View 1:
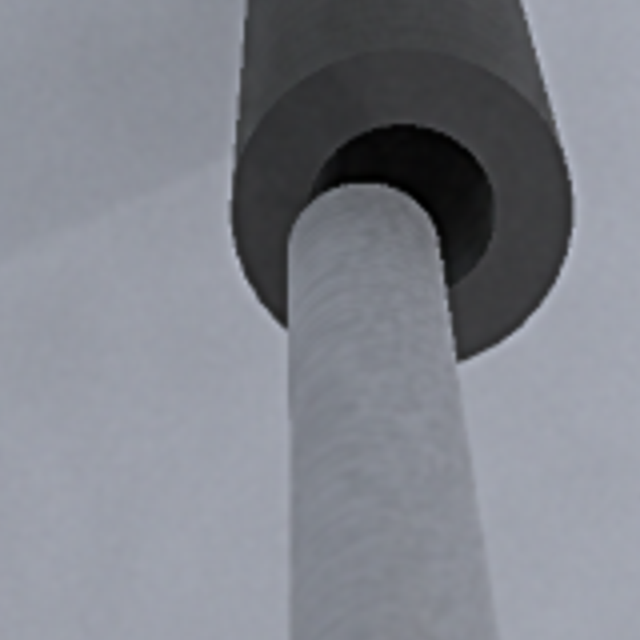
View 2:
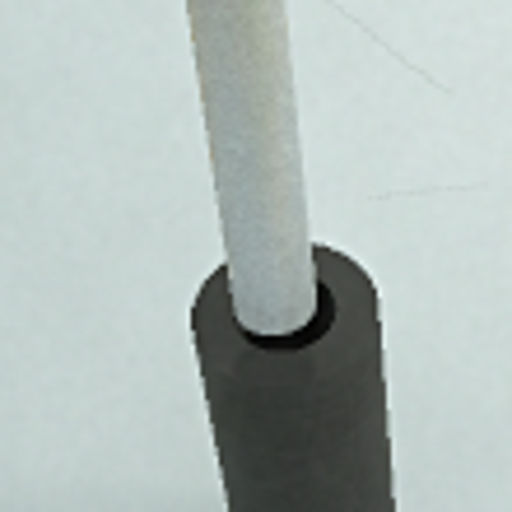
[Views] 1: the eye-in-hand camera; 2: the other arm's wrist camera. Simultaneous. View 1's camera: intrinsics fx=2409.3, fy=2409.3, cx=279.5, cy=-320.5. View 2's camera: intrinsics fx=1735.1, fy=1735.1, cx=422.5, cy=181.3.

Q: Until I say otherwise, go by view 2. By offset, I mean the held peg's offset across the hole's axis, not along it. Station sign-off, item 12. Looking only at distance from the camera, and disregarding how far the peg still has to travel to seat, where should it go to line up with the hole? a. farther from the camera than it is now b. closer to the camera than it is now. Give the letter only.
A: a
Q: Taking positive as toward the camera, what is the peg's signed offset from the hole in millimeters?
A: +2 mm
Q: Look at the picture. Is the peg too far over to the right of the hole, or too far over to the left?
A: left
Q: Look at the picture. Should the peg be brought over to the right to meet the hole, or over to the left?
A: right
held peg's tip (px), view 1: [363, 254]
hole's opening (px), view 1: [402, 212]
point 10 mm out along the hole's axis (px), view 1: [410, 298]
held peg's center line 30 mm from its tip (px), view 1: [390, 595]
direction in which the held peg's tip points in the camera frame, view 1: [0.00, -0.19, 0.98]
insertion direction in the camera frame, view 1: [0.01, -0.18, 0.98]
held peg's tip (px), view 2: [275, 302]
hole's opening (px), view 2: [285, 311]
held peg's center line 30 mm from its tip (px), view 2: [242, 54]
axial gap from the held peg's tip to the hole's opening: 4 mm
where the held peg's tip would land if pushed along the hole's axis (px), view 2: [279, 329]
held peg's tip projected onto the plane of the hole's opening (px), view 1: [361, 223]
